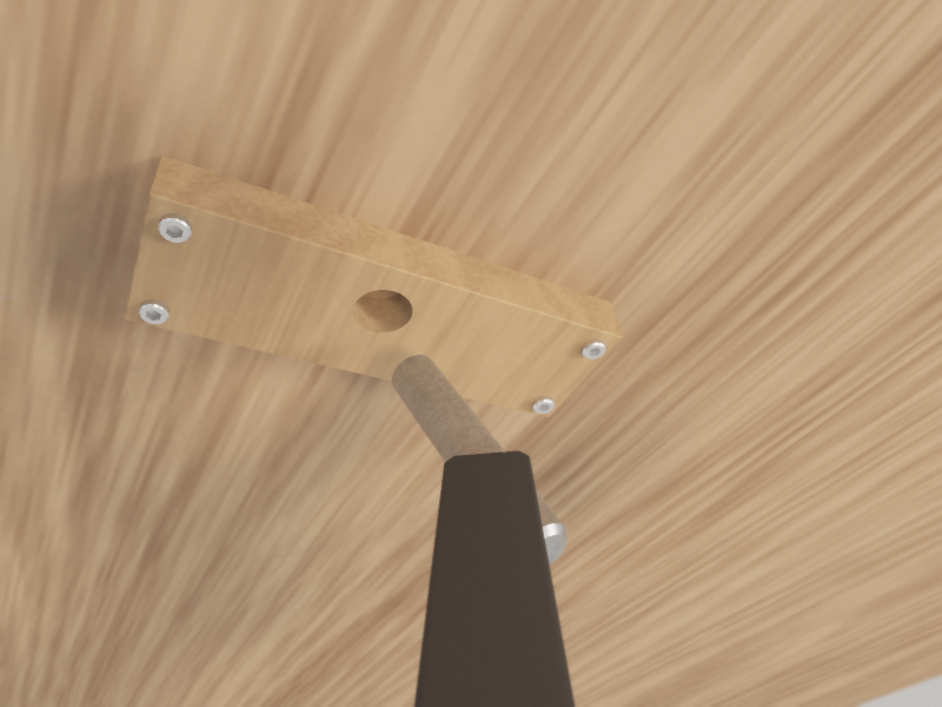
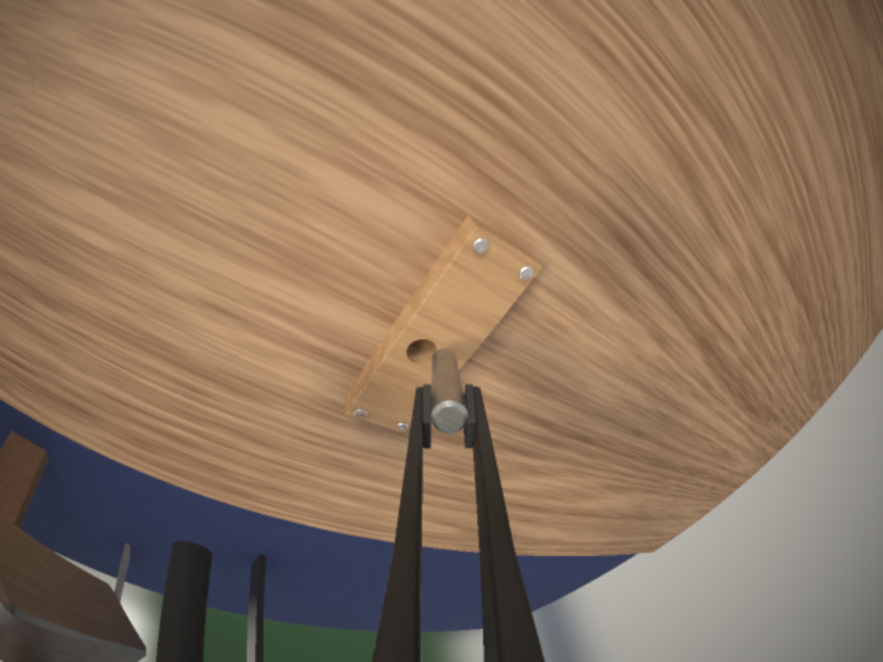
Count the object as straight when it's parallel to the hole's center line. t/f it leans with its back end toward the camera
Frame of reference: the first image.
true
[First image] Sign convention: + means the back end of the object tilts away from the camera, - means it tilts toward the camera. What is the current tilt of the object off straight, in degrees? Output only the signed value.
-12
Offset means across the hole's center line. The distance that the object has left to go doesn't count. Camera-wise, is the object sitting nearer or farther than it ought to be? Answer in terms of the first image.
farther
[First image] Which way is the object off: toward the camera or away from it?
Away from the camera, 7 mm.
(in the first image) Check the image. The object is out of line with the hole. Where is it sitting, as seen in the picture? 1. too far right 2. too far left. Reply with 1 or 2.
1
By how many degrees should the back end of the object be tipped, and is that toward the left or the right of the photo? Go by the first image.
21°, toward the left.
